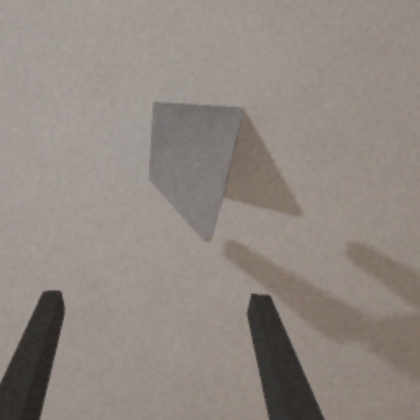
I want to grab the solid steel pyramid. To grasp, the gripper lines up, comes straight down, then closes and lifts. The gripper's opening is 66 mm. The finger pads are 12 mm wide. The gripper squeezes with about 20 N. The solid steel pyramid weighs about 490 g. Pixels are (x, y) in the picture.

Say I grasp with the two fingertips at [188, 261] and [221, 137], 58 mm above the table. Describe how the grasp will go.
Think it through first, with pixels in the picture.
Way in: clear.
The fingers overlap it by 21 mm from their tips.
Width at the pads: 14 mm
Once gripped, the pads press on it about 15° from head-on.
Weight: about 490 g
Center of mass: [196, 164], 0 mm horizontally from the middle of where it's gripped
The pads can hold that.
Answer: It's held firmly, and lifts cleanly.
